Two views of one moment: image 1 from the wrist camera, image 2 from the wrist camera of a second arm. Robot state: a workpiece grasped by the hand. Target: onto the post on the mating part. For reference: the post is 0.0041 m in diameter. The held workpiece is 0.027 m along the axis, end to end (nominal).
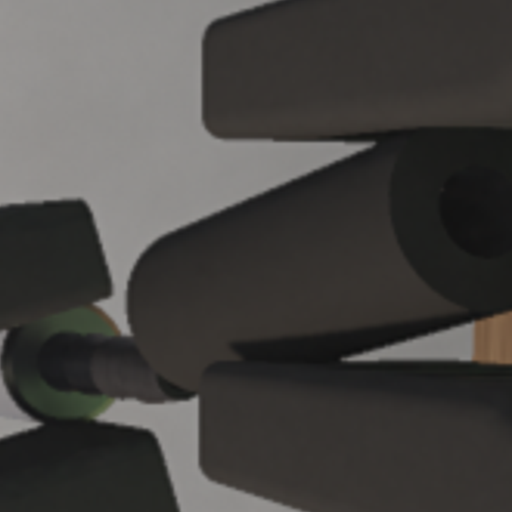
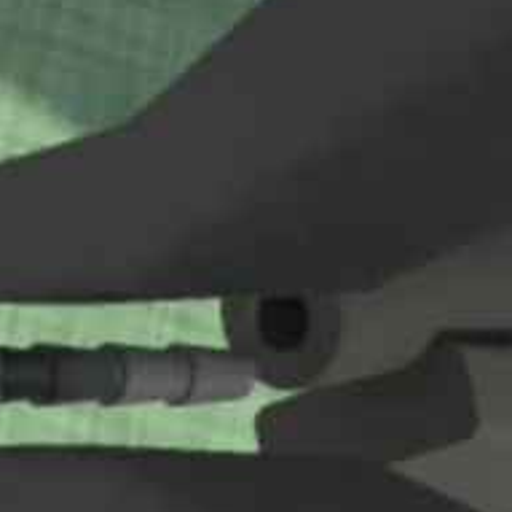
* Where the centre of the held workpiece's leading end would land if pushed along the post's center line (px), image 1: (176,310)
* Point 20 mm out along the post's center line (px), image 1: (335,390)
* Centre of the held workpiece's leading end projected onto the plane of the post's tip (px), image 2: (230,317)
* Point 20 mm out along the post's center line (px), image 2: (496,375)
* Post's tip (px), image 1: (182,373)
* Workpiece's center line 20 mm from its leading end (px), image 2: (486,276)
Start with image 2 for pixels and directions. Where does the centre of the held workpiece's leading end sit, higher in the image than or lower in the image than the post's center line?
Higher
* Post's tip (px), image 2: (238,375)
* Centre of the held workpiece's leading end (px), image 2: (279,317)
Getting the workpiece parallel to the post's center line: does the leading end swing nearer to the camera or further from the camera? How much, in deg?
Further, 10 degrees
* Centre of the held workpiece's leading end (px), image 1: (201,311)
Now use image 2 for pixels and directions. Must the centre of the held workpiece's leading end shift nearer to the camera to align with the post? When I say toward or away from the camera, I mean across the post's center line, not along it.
Yes
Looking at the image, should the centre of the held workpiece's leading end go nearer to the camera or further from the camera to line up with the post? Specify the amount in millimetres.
Nearer, 0.8 mm
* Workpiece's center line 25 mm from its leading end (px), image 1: (460,219)
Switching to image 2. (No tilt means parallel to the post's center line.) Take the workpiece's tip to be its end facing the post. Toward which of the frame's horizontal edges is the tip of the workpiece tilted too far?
Toward the bottom edge
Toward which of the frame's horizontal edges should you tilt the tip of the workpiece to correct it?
Toward the top edge
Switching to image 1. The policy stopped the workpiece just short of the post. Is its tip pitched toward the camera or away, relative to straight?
Its tip is pitched toward the camera.
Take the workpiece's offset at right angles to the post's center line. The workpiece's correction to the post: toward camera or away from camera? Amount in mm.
Away from camera, 0.6 mm.
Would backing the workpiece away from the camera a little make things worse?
No
